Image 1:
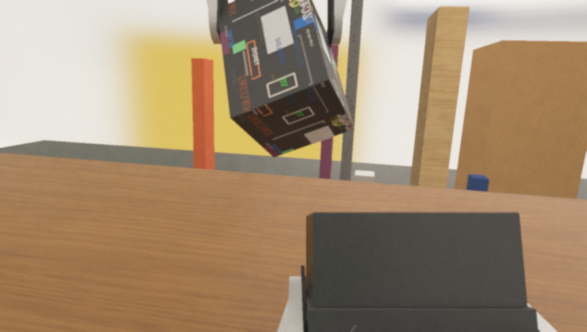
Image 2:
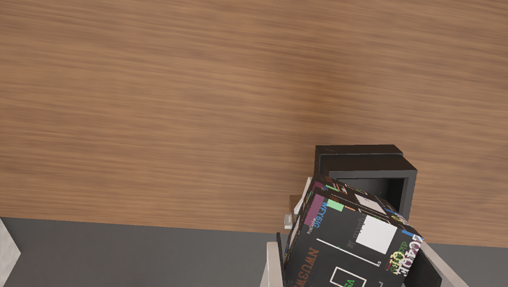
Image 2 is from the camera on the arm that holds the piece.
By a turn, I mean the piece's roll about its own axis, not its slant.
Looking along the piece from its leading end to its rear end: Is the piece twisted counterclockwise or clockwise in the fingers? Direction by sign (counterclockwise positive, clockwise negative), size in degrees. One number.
22
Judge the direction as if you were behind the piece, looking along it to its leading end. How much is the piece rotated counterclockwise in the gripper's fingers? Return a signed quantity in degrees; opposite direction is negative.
-22
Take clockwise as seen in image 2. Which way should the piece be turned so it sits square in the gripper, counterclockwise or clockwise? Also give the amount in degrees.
Counterclockwise, 22°
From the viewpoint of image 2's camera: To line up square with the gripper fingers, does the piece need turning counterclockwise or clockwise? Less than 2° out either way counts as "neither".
Counterclockwise
